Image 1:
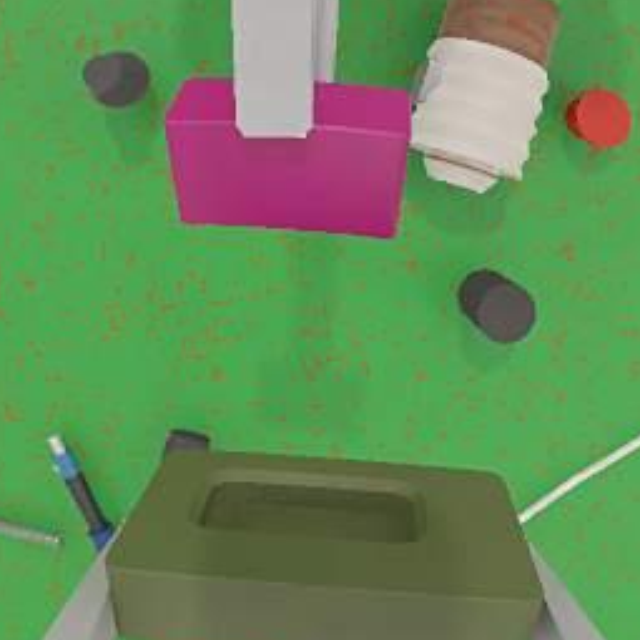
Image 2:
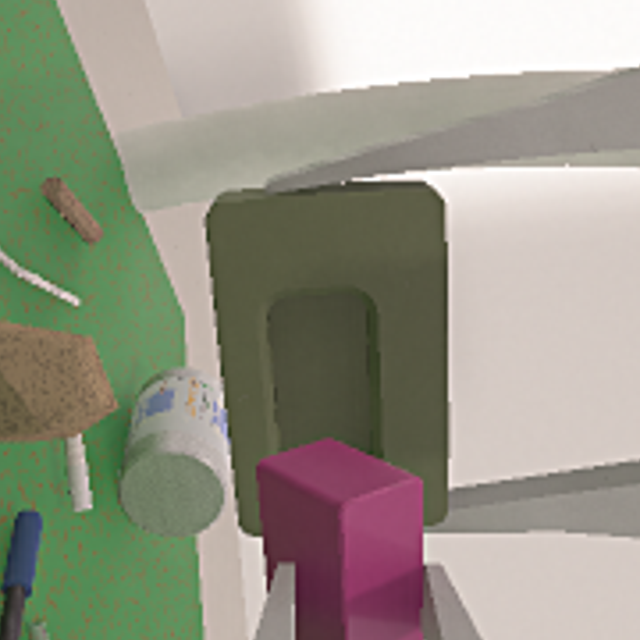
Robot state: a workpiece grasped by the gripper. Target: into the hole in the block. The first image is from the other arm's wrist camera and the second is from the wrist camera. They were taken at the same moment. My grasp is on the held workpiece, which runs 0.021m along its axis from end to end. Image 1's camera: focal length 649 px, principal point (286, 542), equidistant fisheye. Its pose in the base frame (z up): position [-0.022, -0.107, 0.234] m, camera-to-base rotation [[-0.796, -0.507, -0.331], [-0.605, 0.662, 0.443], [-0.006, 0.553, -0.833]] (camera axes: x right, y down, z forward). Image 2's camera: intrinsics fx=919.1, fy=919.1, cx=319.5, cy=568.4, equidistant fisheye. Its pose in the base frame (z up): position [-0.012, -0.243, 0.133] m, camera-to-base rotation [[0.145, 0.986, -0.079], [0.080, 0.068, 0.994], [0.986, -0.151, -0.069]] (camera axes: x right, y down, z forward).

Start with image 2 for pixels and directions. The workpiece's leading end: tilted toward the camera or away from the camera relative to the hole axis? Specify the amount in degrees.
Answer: Away, 4°
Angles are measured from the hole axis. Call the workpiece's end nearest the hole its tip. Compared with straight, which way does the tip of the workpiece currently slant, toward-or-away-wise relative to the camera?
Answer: Away from the camera
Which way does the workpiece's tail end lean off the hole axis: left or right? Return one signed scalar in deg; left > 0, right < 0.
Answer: -35
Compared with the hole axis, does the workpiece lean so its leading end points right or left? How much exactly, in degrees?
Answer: Left, 35°
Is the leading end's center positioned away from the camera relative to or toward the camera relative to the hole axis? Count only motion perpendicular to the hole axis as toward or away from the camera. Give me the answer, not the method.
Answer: Away
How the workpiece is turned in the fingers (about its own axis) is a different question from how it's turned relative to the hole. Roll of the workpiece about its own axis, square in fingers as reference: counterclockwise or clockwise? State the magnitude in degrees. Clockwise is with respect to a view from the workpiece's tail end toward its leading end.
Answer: Counterclockwise, 5°
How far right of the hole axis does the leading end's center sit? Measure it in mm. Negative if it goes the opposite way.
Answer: -4.5
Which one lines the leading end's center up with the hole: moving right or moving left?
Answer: Right
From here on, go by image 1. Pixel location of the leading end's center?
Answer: (291, 204)
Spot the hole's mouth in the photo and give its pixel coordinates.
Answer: (309, 502)
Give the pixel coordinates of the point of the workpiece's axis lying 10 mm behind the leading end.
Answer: (290, 156)
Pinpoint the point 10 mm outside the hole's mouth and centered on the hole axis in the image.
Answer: (311, 455)
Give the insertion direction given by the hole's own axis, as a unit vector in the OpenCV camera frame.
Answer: [-0.02, 0.83, 0.55]
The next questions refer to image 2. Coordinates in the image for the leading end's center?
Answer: (302, 552)
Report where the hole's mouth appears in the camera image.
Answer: (322, 393)
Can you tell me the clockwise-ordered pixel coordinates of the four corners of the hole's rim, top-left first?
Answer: (265, 301), (367, 294), (374, 479), (281, 485)
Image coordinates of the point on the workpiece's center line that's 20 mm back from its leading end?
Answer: (383, 602)
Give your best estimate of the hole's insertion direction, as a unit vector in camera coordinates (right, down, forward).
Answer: [-0.02, -0.53, 0.85]
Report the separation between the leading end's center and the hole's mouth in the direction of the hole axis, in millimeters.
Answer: 54.8 mm
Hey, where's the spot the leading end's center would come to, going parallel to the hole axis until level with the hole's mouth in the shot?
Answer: (301, 418)
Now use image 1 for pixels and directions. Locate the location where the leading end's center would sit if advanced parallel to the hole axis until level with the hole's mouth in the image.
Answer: (284, 488)
